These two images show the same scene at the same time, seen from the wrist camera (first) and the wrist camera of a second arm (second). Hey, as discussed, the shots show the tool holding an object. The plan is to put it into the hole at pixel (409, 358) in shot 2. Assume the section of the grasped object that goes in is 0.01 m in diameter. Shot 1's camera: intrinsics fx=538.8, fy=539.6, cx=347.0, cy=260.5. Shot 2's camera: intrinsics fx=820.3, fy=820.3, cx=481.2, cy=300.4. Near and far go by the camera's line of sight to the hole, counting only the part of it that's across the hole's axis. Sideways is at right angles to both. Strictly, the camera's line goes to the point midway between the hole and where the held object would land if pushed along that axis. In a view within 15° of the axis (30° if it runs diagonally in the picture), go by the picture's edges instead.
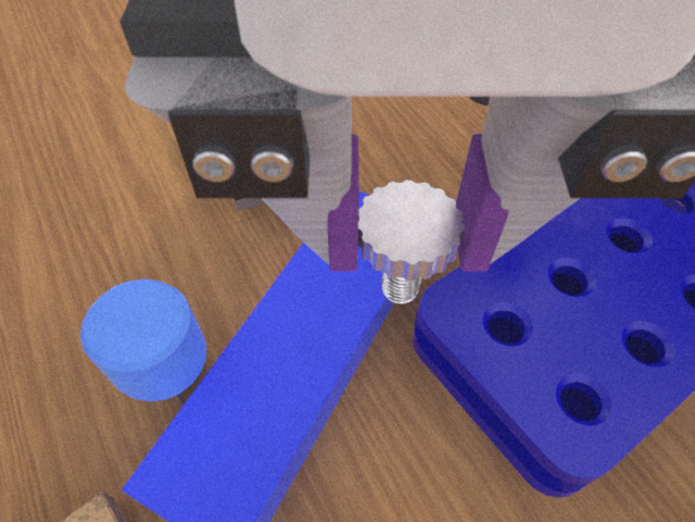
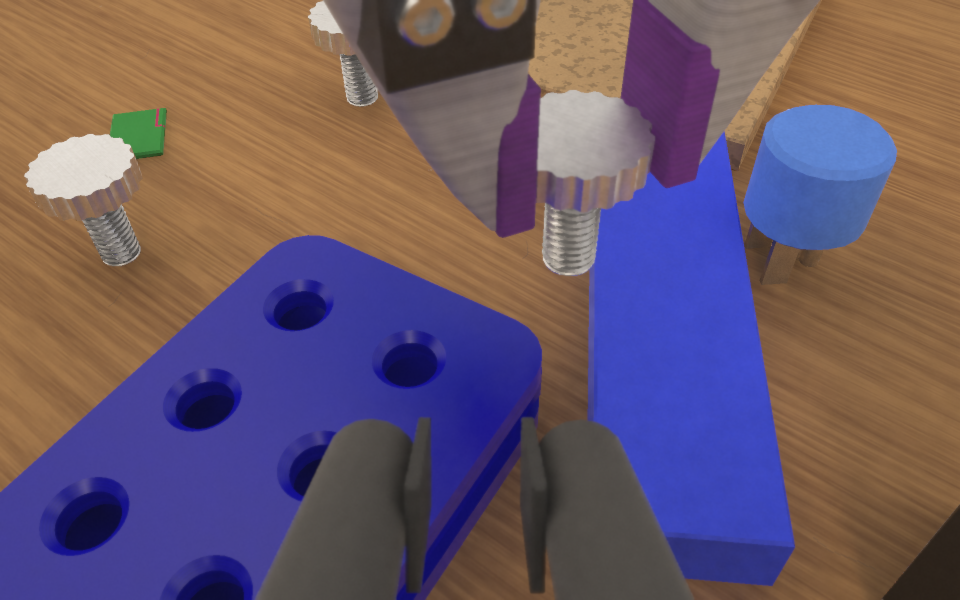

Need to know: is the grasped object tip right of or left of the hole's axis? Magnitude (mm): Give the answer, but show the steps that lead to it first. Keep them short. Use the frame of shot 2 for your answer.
Tip at (568, 258), hole at (409, 358)
Gap along the axis ≈ 15.9 mm
Pushed straight in, it lands at (563, 315)
Its miss has a component of 154.6 px right
Scale that way ≈ 5.08 px/mm
Offset = 154.6 / 5.08 = 30.4 mm
Final answer: 30.4 mm right

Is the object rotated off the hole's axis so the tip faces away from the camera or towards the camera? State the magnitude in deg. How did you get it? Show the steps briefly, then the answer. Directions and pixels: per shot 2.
If it were straight, the object would be seen about 45° from end-on
It's seen about 45° from end-on
Its top leans 45 - 45 = 0°
Final answer: 0°

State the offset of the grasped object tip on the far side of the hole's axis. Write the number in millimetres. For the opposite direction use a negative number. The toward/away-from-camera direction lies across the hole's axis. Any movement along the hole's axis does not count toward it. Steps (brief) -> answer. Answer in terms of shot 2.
Shot 2: tip at (568, 258), hole at (409, 358)
Shot 1: tip at (400, 288), hole at (507, 323)
Let g be the gap along the axis, d the offset away from shot 2's camera, and s the offset to the right in shot 2
s ≈ 30.5 mm
In shot 2 it looks 14.5 mm out along the axis: 0.63 g + 0.77 d - 0.12 s = 14.5
In shot 1 it looks -4.4 mm out along the axis: 0.54 g - 0.83 d - 0.13 s = -4.4
Solving: g = 15.7 mm, d = 10.7 mm
Final answer: +10.7

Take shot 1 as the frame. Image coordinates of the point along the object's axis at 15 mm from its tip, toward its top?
(404, 255)

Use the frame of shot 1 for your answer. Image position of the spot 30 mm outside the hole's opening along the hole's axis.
(537, 264)

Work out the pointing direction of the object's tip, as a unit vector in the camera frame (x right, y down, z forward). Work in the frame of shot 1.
[0.00, 0.58, 0.82]

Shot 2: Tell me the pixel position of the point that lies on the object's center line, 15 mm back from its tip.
(573, 197)

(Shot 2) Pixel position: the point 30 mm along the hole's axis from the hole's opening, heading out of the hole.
(394, 246)

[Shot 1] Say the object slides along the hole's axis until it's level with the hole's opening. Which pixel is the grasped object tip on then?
(395, 318)
